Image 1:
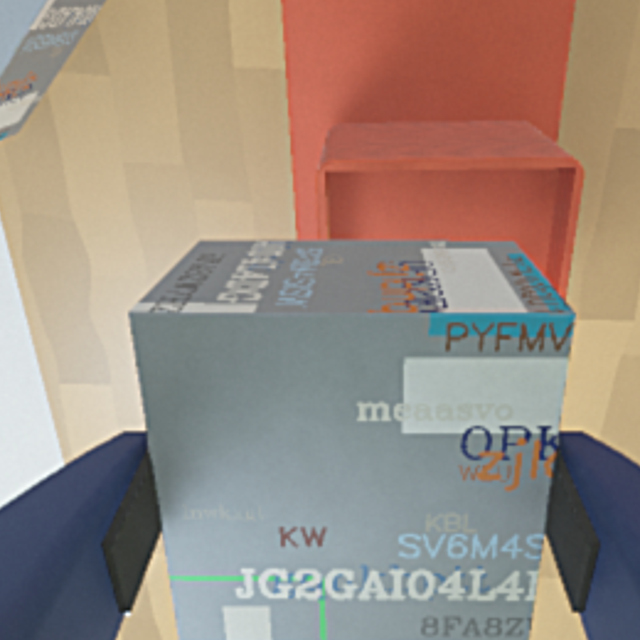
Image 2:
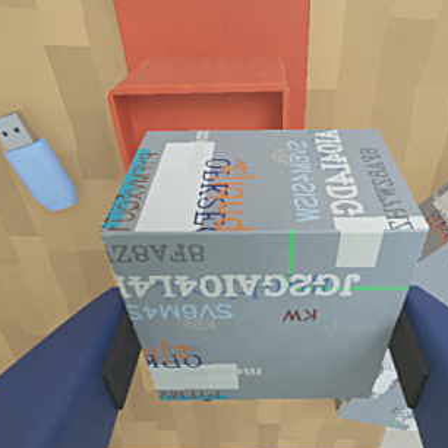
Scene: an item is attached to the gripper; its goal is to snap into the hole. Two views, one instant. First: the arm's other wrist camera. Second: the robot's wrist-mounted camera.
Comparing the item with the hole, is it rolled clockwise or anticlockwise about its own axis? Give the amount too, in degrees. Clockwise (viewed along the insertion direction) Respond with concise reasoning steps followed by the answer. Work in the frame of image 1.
Across its leading end, its midline runs from (215, 381) to (499, 382)
Matched to the hole, that would run from (215, 383) to (499, 380)
So it's rolled about 1° clockwise
Final answer: clockwise, 1°

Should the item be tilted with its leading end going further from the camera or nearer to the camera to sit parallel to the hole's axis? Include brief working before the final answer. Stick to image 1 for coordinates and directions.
Leading end at (357, 381)
30 mm back along its center line: (353, 485)
If it were straight, that would be at (355, 504)
The difference has a component of 18.1 px nearer to the camera
At about 6.54 px/mm, that's 18.1 / 6.54 = 2.8 mm
Its back end leans asin(2.8 / 30) = 5° that way, so its leading end points further from the camera
Final answer: nearer

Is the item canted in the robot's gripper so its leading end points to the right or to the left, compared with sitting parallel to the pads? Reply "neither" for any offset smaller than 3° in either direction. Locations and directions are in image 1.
neither
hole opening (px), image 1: (444, 287)
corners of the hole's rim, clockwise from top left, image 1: (324, 171), (576, 167), (545, 385), (333, 388)
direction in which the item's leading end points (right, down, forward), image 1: [0.01, -0.43, 0.91]
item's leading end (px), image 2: (263, 223)
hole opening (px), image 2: (206, 173)
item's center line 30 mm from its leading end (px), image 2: (264, 320)
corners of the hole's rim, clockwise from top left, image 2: (112, 94), (283, 90), (281, 235), (146, 238)
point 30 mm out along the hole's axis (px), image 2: (193, 223)
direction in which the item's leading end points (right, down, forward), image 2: [-0.01, -0.69, 0.72]
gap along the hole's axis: 34.0 mm
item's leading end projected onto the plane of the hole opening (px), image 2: (263, 165)
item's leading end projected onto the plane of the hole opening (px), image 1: (358, 298)
